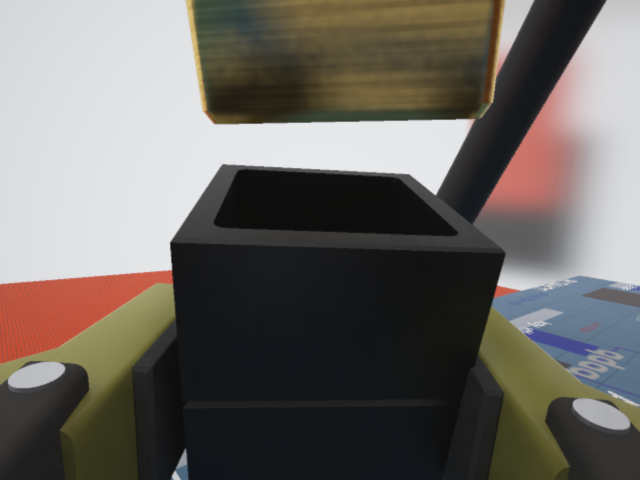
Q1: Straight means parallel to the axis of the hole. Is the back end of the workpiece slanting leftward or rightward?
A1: It slants leftward.

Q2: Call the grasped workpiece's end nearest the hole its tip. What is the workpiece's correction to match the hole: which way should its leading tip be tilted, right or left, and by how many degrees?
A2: Left, 6 degrees

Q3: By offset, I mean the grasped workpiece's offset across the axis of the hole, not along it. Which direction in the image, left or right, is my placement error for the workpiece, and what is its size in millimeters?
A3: Right, 2.2 mm

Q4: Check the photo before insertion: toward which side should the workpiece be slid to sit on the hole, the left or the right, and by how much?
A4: The left, 2.2 mm

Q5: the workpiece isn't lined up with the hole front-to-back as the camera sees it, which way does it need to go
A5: back, away from the camera
